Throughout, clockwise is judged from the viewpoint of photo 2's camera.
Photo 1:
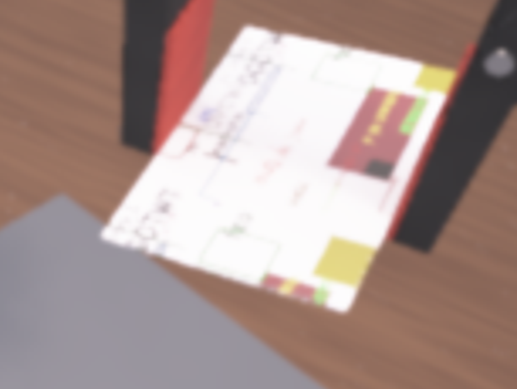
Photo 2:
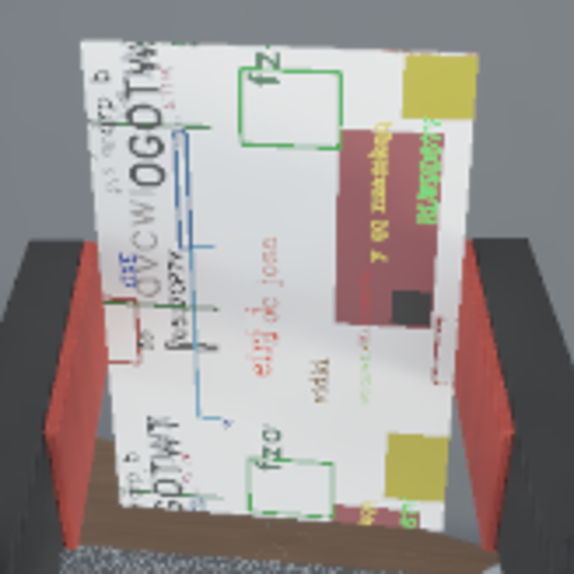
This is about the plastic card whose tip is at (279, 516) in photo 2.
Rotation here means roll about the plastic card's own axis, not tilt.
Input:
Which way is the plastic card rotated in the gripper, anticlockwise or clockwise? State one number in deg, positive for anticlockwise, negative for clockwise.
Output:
-6
